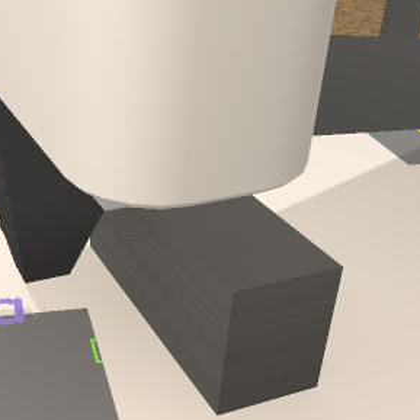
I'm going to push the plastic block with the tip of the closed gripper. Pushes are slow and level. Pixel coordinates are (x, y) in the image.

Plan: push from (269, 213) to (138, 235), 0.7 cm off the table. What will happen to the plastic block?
It slides, and turns counterclockwise by about 35° (seen from above).
